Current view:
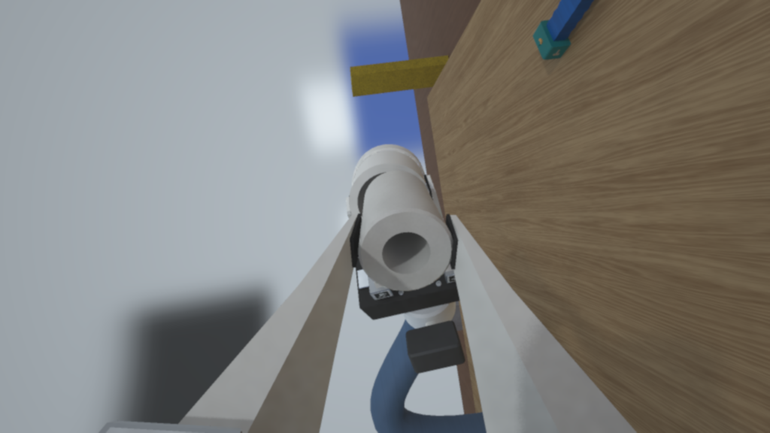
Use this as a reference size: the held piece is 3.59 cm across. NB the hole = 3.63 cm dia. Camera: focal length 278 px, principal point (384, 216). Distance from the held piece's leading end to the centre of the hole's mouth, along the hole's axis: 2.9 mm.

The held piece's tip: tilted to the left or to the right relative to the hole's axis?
left
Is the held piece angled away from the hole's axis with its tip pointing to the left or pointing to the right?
left
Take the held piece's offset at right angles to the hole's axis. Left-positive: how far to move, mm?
3.9 mm
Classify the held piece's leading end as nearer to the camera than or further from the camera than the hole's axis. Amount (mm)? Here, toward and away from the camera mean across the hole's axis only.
nearer, 1.5 mm
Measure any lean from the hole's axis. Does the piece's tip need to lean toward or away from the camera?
It needs to lean toward the camera.
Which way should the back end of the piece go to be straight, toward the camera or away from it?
Away from the camera, by 3°.
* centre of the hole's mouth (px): (389, 203)
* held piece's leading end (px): (396, 202)
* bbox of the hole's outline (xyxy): [357, 172, 421, 230]
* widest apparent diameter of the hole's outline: 64 px
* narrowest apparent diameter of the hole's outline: 58 px
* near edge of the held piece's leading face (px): (394, 170)
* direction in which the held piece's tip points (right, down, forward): [-0.03, -0.40, 0.92]
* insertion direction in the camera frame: [0.00, -0.44, 0.90]
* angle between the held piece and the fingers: 6°
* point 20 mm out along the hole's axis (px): (389, 219)
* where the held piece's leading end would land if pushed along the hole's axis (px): (396, 200)
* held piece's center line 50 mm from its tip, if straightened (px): (400, 252)
